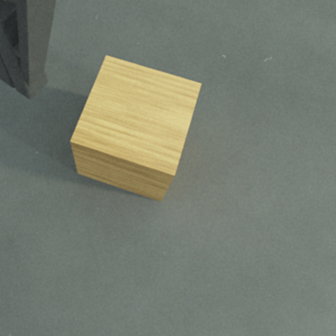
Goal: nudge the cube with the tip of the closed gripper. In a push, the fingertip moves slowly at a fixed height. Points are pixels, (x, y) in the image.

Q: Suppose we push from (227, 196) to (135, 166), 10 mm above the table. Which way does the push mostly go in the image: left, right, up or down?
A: left

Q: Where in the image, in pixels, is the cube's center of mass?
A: (134, 131)

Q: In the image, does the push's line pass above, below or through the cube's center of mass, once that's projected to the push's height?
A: Below it

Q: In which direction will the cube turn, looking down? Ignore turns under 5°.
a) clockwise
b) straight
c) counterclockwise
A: a
